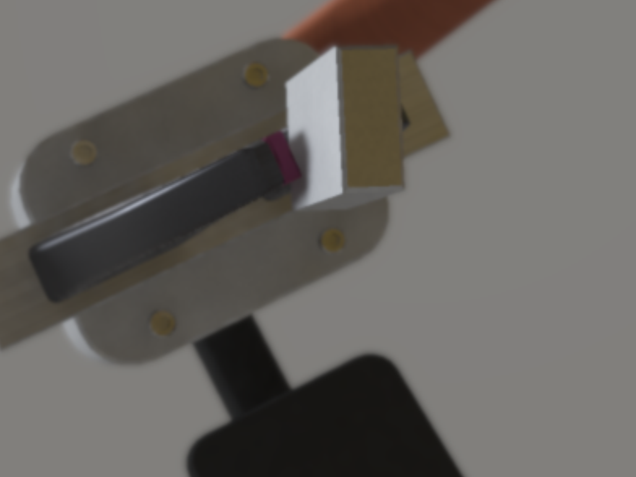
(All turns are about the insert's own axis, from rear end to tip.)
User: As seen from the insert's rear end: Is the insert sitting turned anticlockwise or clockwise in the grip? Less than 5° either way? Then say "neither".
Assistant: Anticlockwise
